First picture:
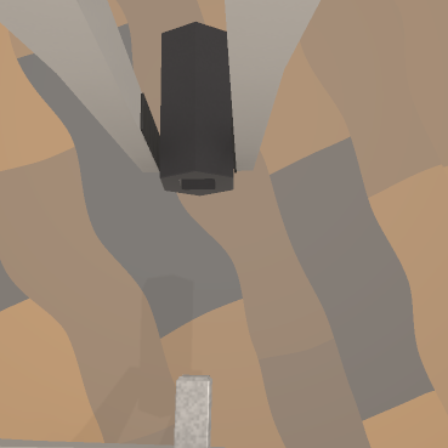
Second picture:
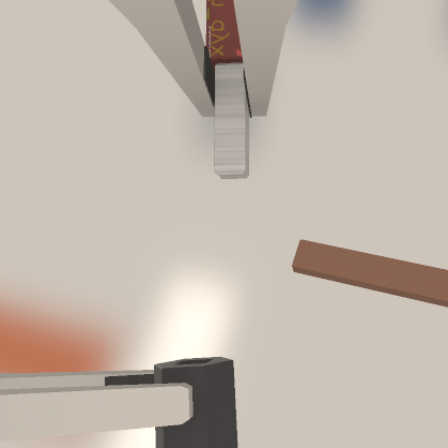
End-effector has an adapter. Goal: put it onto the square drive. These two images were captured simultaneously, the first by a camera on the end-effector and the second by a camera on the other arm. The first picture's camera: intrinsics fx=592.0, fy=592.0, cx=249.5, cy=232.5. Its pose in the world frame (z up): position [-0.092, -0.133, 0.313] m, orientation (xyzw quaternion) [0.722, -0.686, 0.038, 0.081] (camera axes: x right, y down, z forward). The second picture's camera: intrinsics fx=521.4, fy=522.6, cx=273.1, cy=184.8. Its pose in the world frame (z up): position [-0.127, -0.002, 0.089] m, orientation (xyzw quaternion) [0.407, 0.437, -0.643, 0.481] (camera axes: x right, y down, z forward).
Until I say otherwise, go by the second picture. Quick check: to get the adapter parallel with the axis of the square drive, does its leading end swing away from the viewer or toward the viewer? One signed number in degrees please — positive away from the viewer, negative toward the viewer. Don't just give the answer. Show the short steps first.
If it were straight, the adapter would be seen about 99° from end-on
It's seen about 96° from end-on
Its rear end leans 99 - 96 = 3° toward the viewer, so its leading end points away from the viewer
Final answer: -3

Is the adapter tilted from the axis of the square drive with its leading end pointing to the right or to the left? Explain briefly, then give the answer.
Leading end at (193, 361)
20 mm back along its center line: (196, 437)
If it were straight, that would be at (192, 436)
The difference has a component of 3.9 px to the right
At about 3.62 px/mm, that's 3.9 / 3.62 = 1.1 mm
Its rear end leans asin(1.1 / 20) = 3° that way, so its leading end points to the left
Final answer: Left

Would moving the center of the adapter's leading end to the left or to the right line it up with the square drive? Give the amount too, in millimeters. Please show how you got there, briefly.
Leading end at (193, 361), square drive at (231, 176)
Gap along the axis ≈ 53.6 mm
Pushed straight on, it lands at (196, 177)
Its miss has a component of 35.7 px to the left
Scale that way ≈ 3.33 px/mm
Offset = 35.7 / 3.33 = 10.7 mm
Final answer: 10.7 mm right

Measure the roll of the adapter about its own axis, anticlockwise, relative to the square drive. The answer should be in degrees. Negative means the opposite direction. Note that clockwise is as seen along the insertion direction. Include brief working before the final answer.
Across its leading end, its midline runs from (156, 364) to (230, 359)
Matched to the square drive, that would run from (155, 364) to (231, 359)
So it's rolled about 2° anticlockwise
Final answer: 2

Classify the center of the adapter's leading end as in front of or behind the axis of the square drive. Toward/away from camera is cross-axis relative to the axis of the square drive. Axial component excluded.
Behind

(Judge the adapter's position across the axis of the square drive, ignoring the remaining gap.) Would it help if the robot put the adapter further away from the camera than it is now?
No
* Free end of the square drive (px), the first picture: (194, 375)
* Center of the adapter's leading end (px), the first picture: (197, 184)
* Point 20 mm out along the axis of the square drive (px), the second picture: (231, 243)
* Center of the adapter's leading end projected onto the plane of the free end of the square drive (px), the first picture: (191, 378)
